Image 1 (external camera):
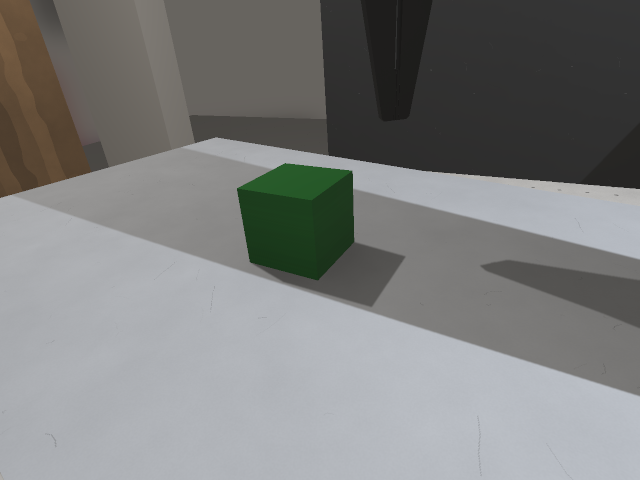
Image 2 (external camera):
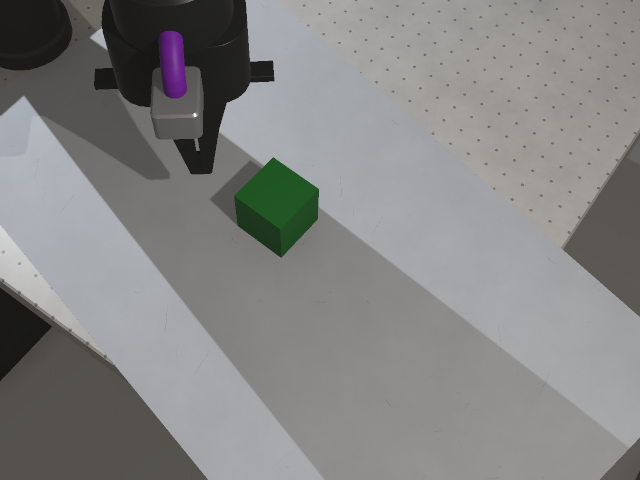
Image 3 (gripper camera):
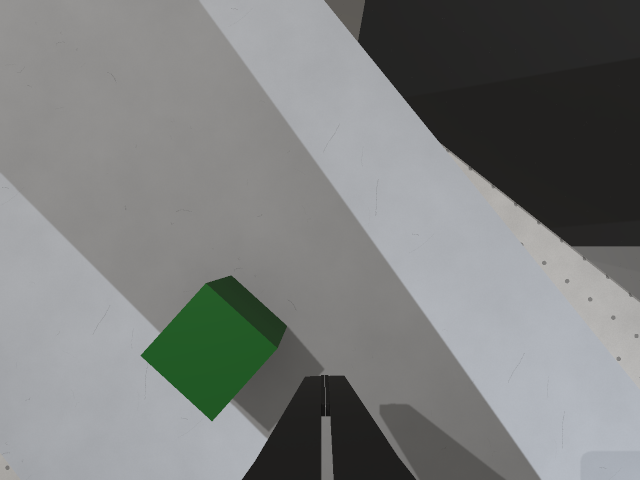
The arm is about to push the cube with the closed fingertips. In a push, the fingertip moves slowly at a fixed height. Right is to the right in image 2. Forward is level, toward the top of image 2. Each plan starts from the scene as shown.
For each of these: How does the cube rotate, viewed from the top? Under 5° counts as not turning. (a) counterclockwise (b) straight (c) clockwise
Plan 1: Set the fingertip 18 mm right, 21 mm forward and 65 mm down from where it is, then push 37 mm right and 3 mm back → c
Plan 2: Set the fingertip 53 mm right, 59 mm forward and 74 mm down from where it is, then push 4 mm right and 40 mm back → b
